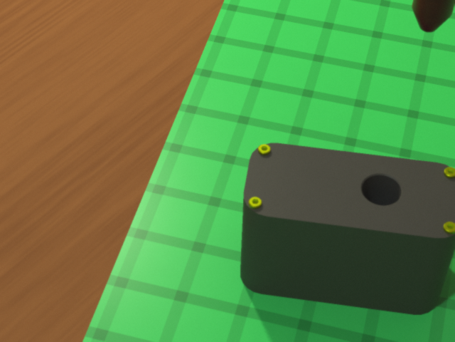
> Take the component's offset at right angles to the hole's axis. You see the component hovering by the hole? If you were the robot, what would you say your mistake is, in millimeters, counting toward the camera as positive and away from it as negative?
-3.0 mm
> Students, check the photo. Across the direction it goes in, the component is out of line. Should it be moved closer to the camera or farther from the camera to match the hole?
Closer
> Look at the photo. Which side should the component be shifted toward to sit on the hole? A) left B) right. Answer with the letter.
A
